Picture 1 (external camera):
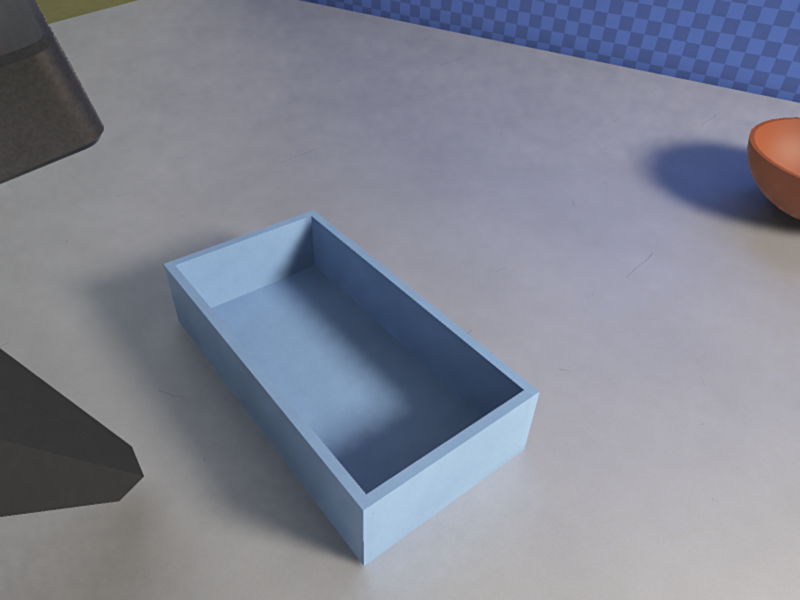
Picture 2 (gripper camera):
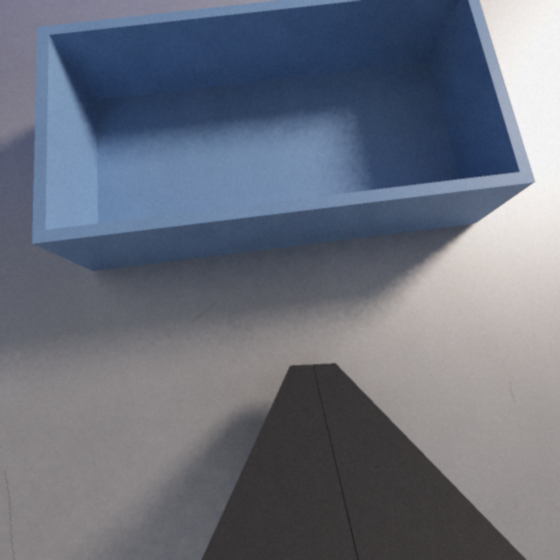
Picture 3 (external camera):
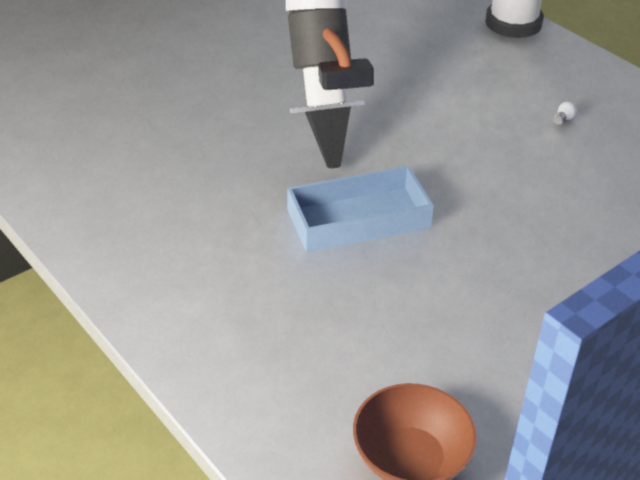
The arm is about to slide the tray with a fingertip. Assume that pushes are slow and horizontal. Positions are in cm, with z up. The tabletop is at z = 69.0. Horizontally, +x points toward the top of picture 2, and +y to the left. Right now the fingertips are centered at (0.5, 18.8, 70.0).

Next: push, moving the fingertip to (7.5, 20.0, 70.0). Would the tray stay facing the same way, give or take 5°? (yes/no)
yes

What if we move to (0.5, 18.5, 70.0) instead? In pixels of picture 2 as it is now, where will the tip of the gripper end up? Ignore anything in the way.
(321, 377)

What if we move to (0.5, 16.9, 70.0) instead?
(365, 377)

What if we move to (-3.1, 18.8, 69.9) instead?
(314, 491)

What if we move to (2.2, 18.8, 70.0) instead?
(311, 329)
